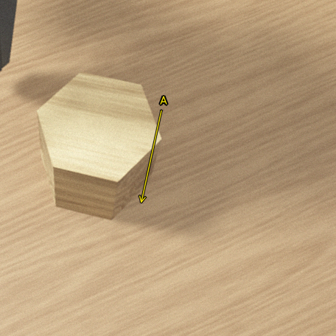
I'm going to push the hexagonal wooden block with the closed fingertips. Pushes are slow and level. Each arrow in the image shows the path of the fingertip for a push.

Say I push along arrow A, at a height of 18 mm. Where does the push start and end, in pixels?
From [161, 110] to [141, 202]

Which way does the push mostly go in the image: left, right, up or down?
down

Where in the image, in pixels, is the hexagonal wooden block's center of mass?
[96, 148]

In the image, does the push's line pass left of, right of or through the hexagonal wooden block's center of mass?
Right of it

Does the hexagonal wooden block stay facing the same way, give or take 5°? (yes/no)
no
